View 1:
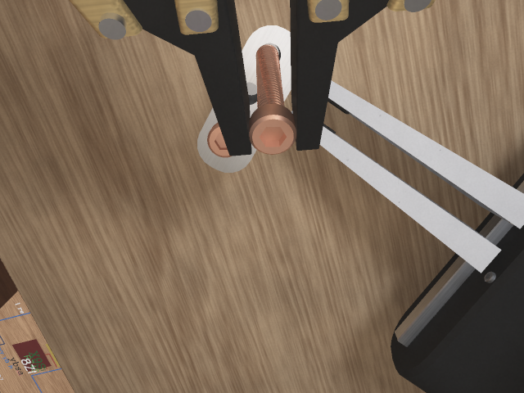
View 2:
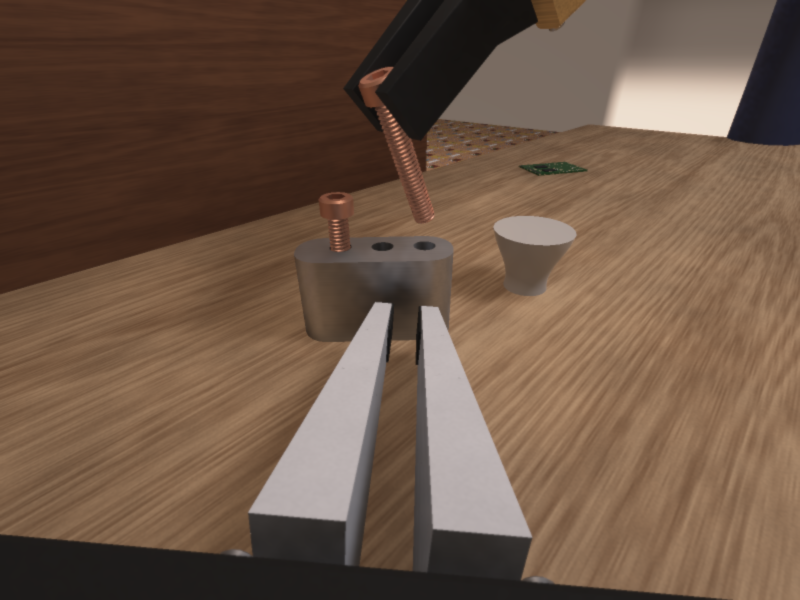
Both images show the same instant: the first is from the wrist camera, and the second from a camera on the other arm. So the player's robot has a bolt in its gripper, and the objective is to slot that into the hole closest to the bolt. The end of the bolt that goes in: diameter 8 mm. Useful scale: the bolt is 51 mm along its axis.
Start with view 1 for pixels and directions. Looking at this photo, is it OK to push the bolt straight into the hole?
Not yet. Tilt the bolt's tail end 22 degrees up in the image, pivoting on its tip. Move the bolt 0.8 mm right. Then push it straight in.
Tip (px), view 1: [267, 54]
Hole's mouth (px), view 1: [269, 55]
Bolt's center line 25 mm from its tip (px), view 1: [269, 89]
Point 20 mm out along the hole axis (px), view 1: [269, 57]
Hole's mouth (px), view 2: [424, 245]
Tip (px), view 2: [424, 217]
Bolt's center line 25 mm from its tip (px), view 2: [404, 156]
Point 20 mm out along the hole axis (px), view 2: [425, 194]
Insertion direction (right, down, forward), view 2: [0.01, 0.86, 0.52]
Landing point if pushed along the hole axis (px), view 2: [424, 244]
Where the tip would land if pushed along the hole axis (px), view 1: [267, 53]
